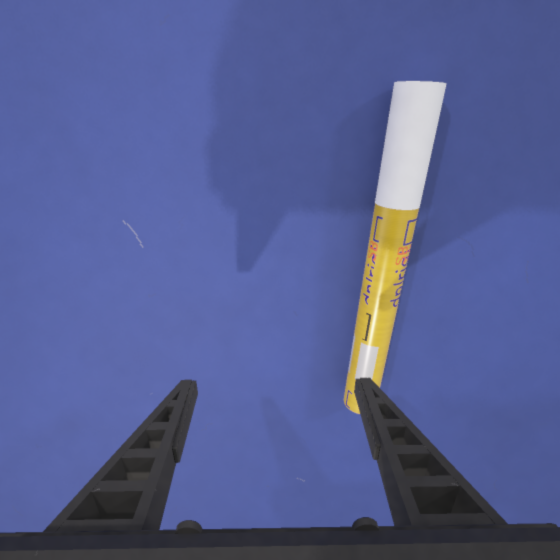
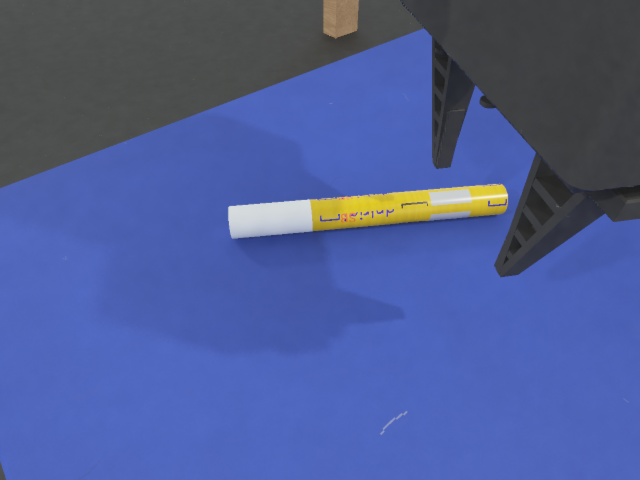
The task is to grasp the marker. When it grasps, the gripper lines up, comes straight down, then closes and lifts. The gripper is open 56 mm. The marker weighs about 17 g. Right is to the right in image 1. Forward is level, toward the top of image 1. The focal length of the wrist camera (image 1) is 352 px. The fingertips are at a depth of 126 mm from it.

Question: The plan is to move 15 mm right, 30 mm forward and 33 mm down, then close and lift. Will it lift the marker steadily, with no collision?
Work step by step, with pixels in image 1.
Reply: Open fingertips: [243, 271] and [382, 269]
Their height above the table: 10 mm
Way in: a finger hits the marker at [389, 281].
Answer: No

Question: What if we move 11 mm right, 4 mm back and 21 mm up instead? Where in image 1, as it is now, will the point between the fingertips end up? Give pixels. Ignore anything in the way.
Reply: [312, 442]

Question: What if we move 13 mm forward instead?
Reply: [276, 355]

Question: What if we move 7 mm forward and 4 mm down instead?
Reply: [276, 364]

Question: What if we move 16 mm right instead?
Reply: [320, 385]

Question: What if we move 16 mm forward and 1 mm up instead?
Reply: [276, 350]

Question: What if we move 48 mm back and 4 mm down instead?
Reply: [276, 464]

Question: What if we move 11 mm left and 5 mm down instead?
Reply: [245, 376]
